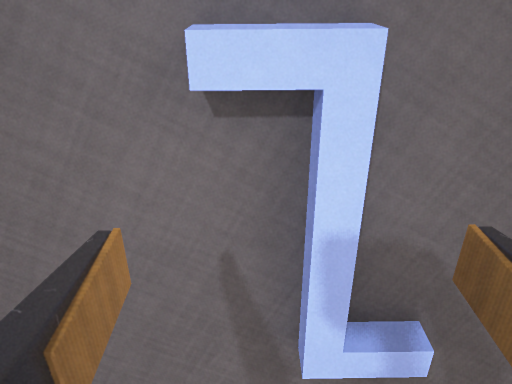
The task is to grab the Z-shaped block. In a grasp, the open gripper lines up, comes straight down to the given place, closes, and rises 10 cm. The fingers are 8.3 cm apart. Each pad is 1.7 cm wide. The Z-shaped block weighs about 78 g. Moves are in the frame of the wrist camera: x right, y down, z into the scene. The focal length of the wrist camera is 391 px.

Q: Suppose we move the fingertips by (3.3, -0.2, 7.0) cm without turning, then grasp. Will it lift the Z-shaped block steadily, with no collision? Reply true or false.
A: true

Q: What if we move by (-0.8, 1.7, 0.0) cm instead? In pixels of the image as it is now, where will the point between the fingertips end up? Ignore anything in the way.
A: (262, 320)

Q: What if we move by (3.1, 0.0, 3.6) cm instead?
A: (375, 237)

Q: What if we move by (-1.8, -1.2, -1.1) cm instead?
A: (218, 207)

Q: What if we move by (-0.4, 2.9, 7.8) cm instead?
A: (266, 292)

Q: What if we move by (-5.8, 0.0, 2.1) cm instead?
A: (94, 243)
